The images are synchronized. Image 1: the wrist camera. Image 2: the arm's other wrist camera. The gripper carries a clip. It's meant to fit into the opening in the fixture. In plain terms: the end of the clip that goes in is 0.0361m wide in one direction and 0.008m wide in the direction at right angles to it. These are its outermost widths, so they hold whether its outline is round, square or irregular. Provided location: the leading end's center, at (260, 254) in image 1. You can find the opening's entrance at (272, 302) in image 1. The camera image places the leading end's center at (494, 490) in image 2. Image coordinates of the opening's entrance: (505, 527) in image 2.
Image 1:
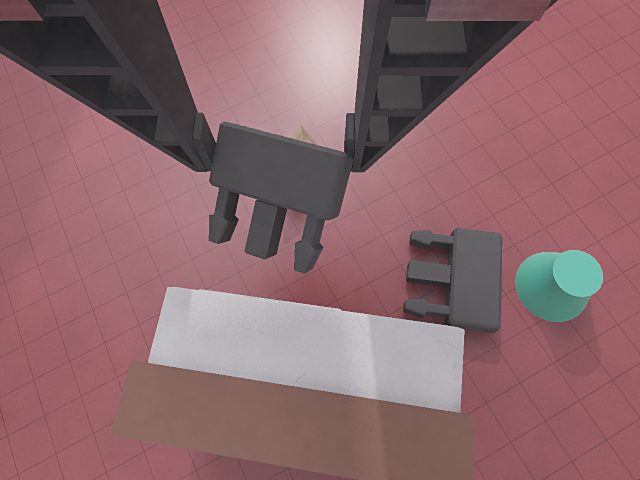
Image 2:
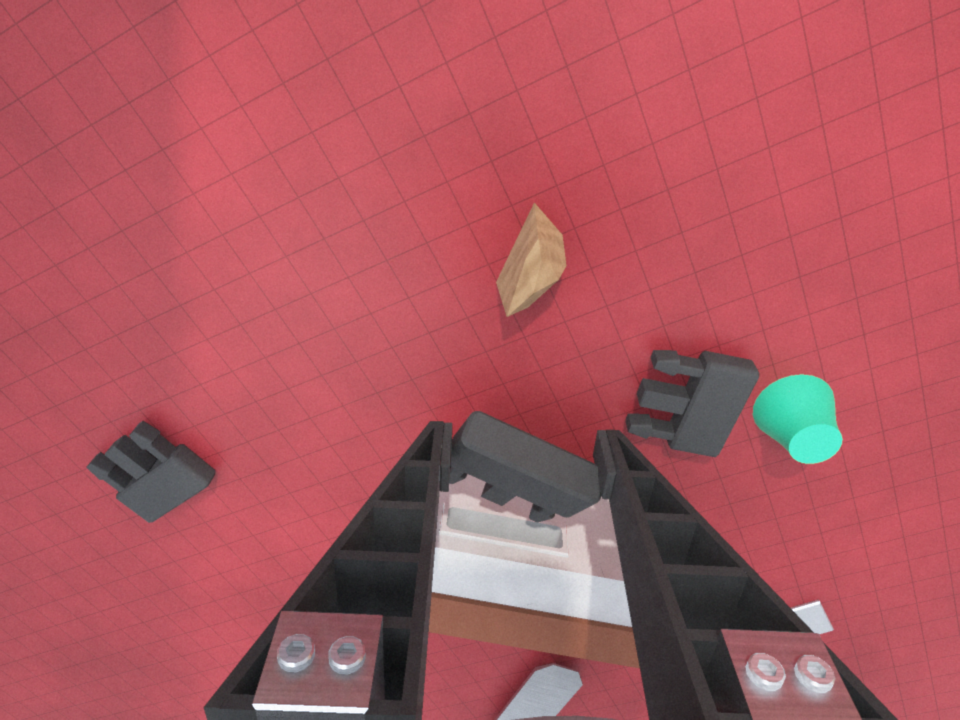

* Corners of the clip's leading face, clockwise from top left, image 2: (451, 457), (545, 499), (538, 523), (442, 480)
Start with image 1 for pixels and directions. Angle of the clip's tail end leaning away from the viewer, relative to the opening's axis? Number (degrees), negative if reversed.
-30.8
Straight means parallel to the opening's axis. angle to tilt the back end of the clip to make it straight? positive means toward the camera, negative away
-30.8°
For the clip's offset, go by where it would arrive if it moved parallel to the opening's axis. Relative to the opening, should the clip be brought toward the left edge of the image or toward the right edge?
It should be brought toward the right edge.
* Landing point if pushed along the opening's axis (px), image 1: (251, 300)
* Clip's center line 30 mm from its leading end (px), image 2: (528, 462)
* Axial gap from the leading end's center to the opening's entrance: 14.2 mm
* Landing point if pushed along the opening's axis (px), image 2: (485, 522)
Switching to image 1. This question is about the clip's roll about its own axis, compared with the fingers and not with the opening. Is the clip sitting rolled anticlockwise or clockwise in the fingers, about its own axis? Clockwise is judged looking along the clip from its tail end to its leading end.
Clockwise
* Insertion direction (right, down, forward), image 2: [-0.20, 0.82, 0.53]
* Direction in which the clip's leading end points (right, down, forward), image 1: [-0.24, 0.95, 0.21]
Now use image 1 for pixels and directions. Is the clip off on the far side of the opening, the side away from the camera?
Yes
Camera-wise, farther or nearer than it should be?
Farther
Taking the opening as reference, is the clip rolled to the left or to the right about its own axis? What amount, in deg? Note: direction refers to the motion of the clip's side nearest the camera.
Left, 9.1 degrees
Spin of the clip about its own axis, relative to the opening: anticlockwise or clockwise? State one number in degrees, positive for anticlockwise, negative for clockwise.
-9.1
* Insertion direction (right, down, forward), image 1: [-0.15, 0.94, -0.31]
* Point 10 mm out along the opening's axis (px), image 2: (512, 505)
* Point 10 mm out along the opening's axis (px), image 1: (278, 269)
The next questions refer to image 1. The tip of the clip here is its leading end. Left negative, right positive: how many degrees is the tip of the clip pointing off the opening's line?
-1.9°
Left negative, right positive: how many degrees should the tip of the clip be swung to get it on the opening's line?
1.9°
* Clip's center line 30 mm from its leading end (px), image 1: (282, 157)
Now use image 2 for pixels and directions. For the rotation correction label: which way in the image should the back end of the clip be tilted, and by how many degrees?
Left, 13.3°
